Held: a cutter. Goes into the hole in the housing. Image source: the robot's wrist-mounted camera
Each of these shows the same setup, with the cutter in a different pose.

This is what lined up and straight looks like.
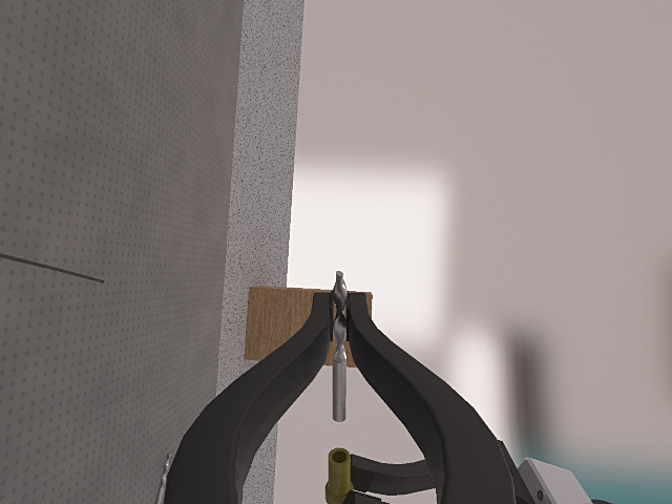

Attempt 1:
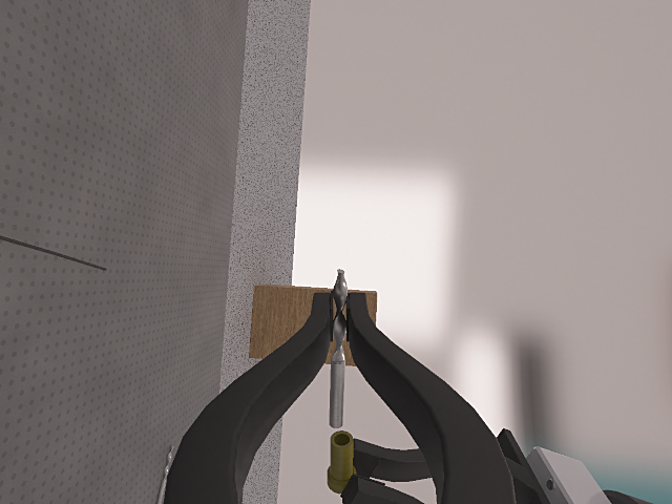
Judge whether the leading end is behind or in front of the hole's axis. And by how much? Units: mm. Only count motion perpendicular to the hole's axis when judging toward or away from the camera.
2.3 mm in front
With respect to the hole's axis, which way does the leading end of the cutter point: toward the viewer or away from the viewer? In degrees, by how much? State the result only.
5 deg toward

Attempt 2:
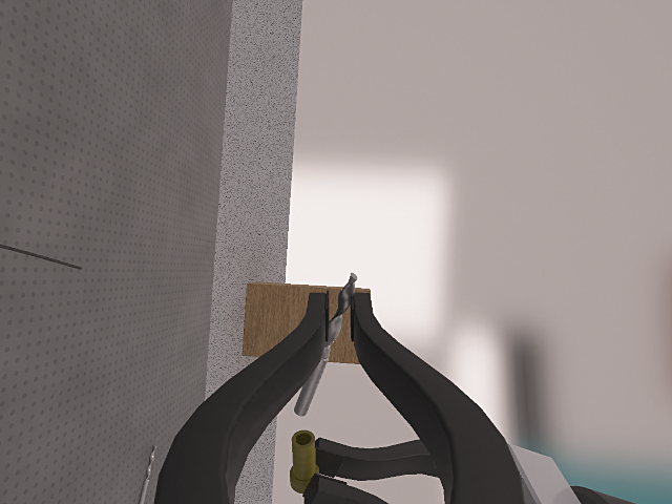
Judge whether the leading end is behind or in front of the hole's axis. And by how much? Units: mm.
3.9 mm behind
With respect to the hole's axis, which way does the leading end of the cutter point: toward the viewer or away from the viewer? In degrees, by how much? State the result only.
2 deg away

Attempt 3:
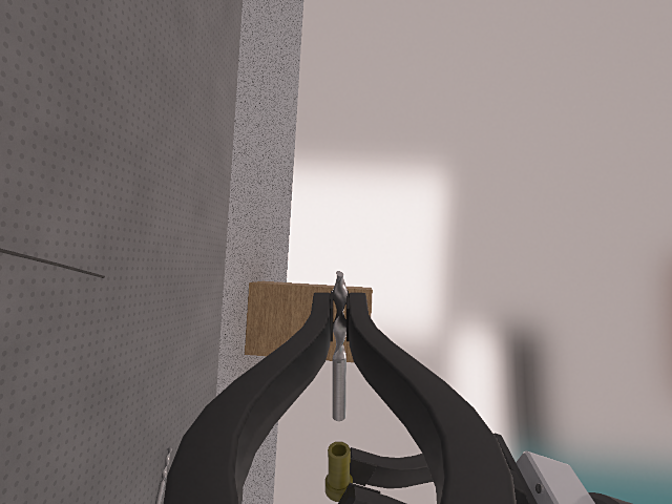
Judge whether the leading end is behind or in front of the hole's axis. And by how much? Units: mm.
1.2 mm in front
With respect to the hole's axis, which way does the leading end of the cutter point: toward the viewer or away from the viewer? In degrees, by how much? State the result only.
0 deg
